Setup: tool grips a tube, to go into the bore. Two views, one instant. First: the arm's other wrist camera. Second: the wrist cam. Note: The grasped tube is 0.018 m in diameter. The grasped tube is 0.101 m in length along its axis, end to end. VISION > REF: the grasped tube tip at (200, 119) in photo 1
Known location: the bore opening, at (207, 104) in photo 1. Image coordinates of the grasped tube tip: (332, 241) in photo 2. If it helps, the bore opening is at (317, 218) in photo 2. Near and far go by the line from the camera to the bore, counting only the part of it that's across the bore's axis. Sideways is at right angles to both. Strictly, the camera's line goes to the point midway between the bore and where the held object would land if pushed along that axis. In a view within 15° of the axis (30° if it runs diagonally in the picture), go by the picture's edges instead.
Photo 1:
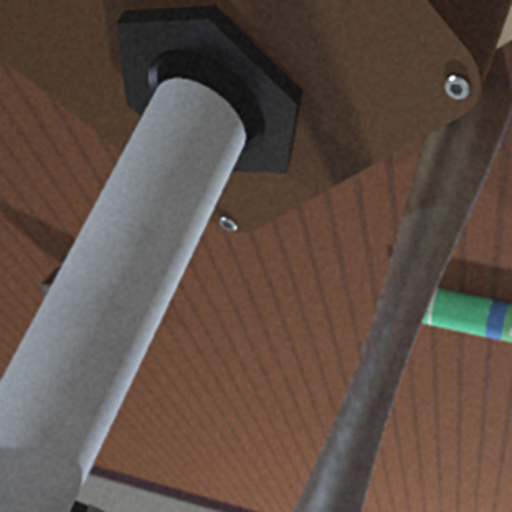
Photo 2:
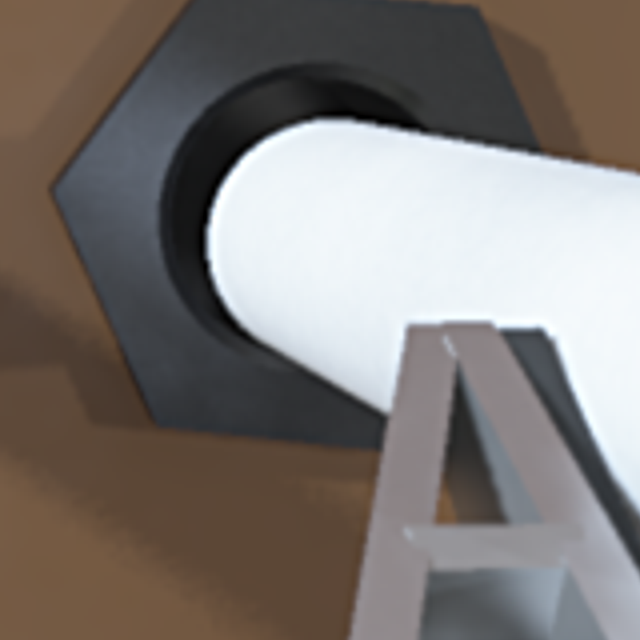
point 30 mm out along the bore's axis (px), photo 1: (145, 226)
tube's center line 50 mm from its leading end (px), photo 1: (90, 338)
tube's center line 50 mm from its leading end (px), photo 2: (546, 321)
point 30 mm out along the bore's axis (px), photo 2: (425, 255)
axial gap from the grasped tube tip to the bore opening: 5 mm
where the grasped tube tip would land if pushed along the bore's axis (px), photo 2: (317, 236)
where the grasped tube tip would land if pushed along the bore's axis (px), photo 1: (209, 100)

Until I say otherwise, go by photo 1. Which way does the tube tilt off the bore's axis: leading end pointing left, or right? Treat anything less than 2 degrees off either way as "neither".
neither

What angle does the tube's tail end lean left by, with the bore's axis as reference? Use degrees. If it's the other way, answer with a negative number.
0

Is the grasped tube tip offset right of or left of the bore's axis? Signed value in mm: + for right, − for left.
0

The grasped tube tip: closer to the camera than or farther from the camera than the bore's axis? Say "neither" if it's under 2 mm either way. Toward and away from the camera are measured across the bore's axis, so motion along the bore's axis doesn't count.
neither
